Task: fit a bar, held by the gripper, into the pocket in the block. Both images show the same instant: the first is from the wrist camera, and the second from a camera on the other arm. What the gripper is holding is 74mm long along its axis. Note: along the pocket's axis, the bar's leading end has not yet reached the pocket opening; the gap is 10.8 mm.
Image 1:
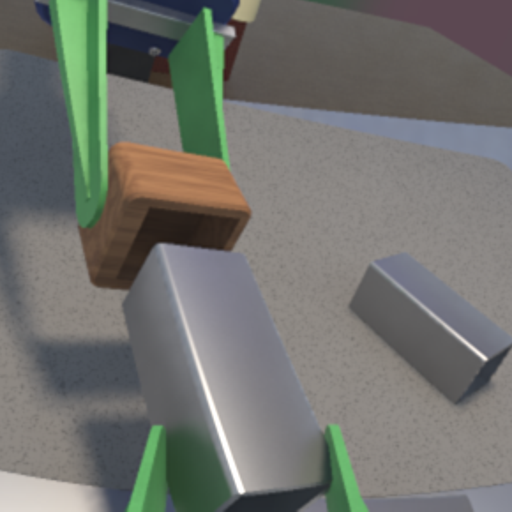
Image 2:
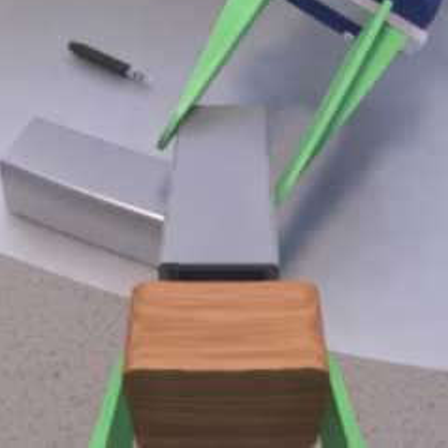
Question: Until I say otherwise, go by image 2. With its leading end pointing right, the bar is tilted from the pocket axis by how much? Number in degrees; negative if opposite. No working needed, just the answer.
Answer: -1

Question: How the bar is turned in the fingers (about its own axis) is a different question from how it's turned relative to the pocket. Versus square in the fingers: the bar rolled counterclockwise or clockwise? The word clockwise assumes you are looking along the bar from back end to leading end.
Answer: Clockwise

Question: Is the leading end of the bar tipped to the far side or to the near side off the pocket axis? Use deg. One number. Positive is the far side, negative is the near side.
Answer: -3

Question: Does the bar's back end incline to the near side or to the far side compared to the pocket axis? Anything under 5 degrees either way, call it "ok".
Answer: ok

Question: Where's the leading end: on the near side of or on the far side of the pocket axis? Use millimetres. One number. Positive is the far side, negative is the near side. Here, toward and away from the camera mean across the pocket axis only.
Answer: 3

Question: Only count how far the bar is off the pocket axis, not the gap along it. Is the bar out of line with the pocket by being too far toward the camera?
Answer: No
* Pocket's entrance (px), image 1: x=177, y=249
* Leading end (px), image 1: x=183, y=281
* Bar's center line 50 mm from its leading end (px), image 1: x=231, y=427
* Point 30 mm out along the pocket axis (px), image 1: x=207, y=323
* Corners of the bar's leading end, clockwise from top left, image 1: x=155, y=242, x=248, y=253, x=206, y=314, x=119, y=307
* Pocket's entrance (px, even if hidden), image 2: x=218, y=328
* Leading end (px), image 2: x=219, y=302
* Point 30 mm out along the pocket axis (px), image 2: x=218, y=242
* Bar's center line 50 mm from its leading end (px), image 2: x=223, y=185
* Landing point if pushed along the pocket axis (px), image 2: x=219, y=335
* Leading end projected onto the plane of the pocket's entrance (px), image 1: x=173, y=256
